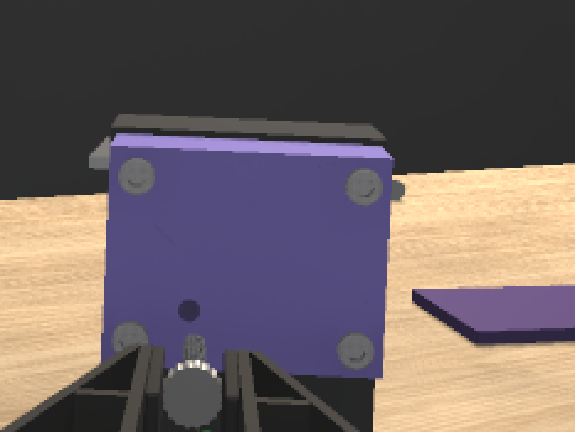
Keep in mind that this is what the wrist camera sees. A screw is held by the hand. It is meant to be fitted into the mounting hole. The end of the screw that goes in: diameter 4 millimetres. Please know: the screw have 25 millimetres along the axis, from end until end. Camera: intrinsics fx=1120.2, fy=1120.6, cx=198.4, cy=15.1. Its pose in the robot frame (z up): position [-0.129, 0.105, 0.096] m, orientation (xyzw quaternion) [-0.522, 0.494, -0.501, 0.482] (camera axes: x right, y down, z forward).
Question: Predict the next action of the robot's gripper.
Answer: Shift the screw 1.3 mm left. Then guide it straight in.
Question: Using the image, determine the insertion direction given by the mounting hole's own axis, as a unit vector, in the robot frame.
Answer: [1.00, 0.00, 0.00]
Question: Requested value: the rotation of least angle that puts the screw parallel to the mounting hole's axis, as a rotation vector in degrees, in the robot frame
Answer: [0, 0, 0]
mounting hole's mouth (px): (189, 310)
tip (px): (194, 344)
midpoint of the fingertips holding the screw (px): (192, 391)
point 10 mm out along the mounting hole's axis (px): (188, 326)
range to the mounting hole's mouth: 22.2 cm
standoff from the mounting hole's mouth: 18.2 mm
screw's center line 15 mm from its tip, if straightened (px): (192, 374)
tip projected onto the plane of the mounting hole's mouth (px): (195, 313)
